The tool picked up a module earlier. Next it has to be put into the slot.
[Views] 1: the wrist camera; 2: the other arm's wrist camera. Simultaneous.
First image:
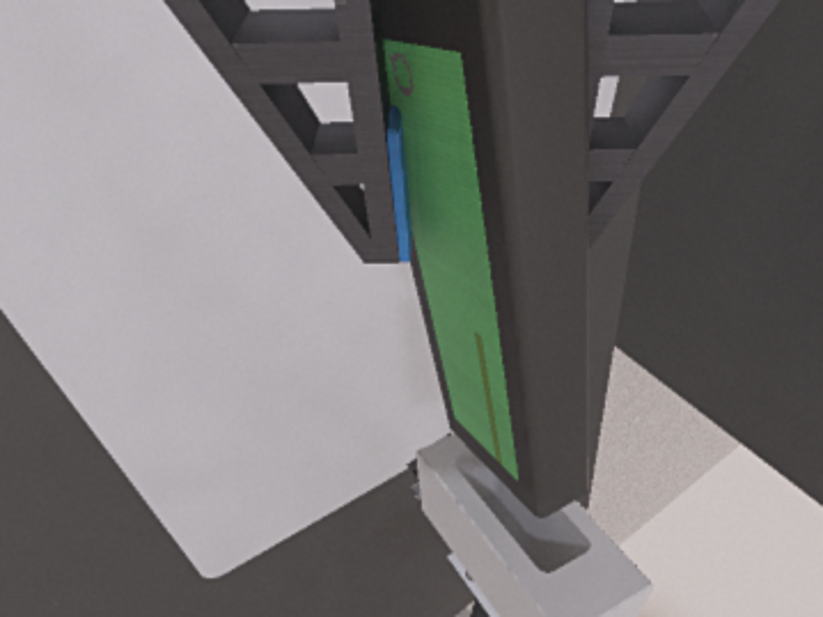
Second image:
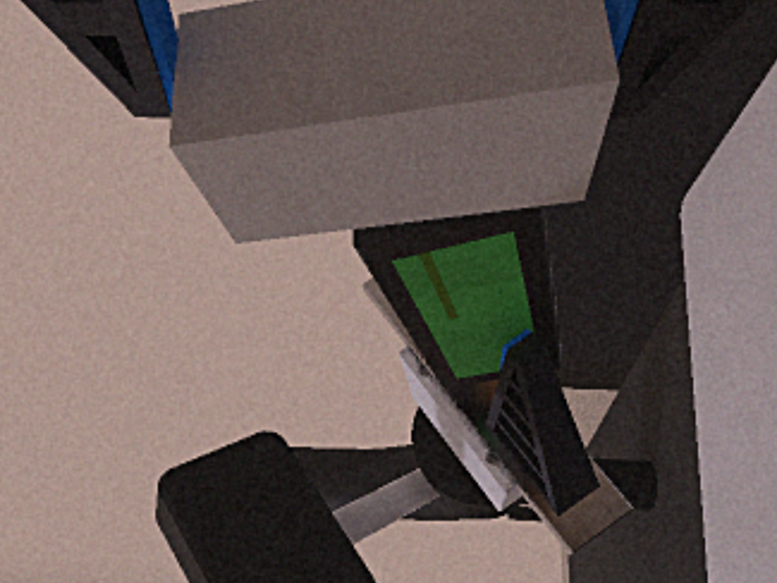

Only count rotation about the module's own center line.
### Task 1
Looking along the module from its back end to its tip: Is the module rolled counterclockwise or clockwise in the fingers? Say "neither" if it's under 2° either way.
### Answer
counterclockwise

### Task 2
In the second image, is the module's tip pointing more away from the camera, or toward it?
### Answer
toward

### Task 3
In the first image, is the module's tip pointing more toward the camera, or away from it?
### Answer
away
